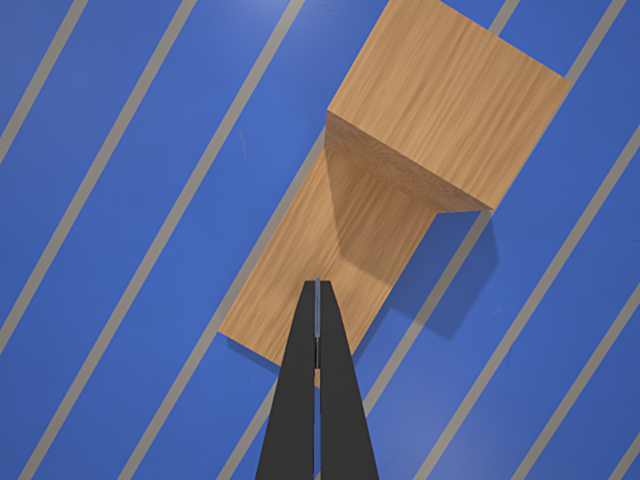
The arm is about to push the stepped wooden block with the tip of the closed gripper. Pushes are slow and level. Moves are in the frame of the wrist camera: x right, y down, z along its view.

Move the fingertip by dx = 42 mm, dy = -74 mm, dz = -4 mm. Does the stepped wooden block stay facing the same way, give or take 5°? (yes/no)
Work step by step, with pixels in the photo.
The push goes from [317, 293] to [420, 111].
In the photo, it goes mostly up.
The center of mass is at [387, 174].
The push's line passes through the center of mass.
Pushing up, through the center of mass, slides it with almost no turn.
Answer: yes

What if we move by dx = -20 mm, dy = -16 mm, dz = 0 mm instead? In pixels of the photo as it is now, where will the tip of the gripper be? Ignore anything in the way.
[269, 255]

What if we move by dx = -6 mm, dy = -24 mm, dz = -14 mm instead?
[301, 235]

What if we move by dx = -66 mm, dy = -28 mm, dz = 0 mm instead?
[159, 225]

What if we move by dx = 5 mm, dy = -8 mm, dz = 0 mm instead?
[328, 274]

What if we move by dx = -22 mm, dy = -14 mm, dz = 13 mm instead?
[268, 258]

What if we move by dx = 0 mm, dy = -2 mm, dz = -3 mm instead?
[317, 288]
